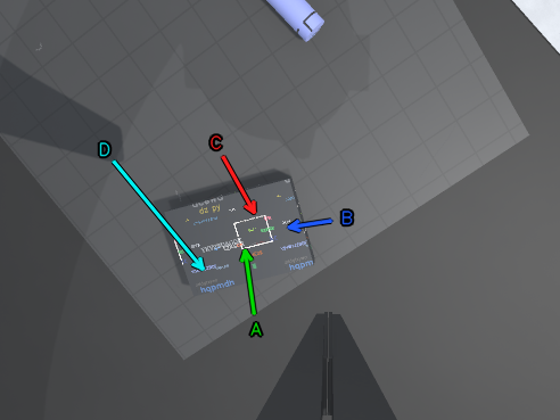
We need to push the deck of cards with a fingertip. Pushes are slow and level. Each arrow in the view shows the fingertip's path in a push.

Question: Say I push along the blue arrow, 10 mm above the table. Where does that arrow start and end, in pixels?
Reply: From (330, 220) to (289, 227)

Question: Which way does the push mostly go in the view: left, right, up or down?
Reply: left

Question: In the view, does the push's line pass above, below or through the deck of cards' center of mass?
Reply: Through it

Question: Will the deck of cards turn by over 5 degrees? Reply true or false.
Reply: false
